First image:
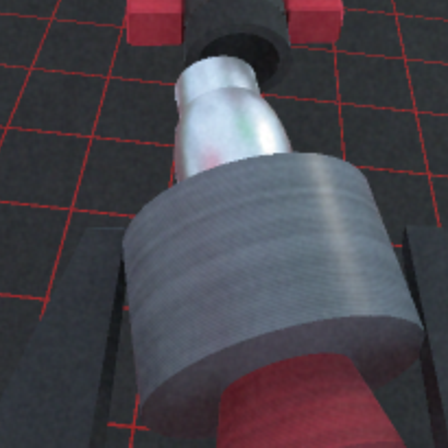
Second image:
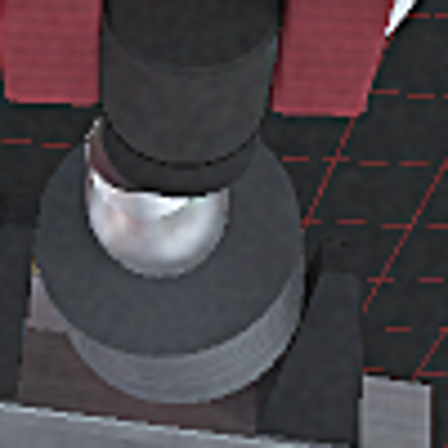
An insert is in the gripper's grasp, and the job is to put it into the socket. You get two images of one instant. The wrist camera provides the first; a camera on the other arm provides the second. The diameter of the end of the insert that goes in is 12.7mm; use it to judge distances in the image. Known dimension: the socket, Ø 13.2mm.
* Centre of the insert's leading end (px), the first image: (214, 81)
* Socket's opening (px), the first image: (238, 62)
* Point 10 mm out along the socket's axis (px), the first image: (243, 111)
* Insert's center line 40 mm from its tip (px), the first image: (280, 354)
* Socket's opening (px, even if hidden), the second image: (179, 129)
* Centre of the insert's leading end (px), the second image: (141, 144)
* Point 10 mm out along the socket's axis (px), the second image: (175, 175)
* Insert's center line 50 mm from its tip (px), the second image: (186, 302)
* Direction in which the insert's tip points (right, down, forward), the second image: [-0.13, -0.41, -0.90]
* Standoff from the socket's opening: 3.7 mm
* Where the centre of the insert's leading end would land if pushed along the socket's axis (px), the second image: (142, 126)
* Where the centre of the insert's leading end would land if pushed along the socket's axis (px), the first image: (213, 63)

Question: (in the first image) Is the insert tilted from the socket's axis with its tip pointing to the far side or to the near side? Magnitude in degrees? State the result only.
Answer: Near side, 5.4°

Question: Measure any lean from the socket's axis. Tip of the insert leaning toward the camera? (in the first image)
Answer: Yes

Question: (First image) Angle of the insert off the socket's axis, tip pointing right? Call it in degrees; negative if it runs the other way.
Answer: -8.7

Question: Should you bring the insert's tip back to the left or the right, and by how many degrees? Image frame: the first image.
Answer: The right, 8.7°
